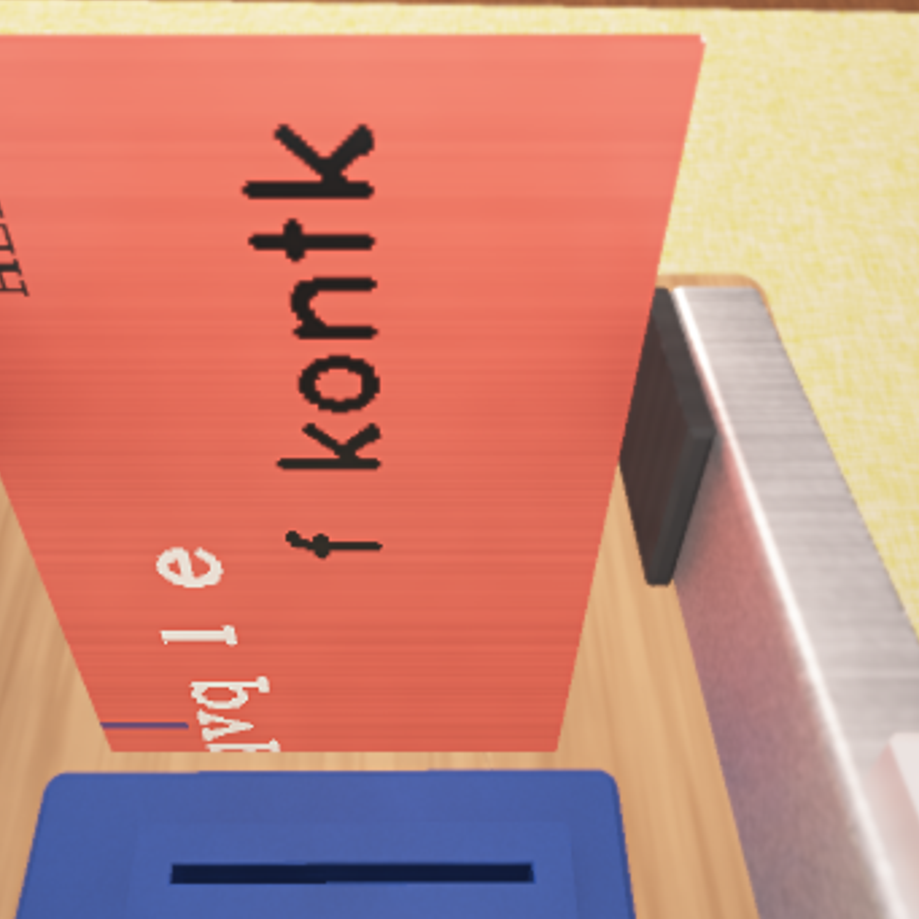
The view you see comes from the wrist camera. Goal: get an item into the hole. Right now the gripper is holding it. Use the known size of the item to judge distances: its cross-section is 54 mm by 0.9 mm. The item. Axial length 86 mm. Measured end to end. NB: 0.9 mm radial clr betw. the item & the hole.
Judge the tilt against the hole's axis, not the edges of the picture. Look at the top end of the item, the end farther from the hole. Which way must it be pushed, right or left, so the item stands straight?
Left
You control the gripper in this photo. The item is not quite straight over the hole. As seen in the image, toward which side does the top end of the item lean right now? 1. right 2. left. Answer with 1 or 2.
1
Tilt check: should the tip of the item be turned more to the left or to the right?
right
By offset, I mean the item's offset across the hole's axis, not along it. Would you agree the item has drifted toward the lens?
No
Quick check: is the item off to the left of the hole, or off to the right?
It's off to the right.
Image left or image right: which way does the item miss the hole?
Image right
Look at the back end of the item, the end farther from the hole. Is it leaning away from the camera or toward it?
Away
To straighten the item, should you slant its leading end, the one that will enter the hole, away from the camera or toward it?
away
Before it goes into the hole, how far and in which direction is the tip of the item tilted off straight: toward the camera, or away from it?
8° toward the camera
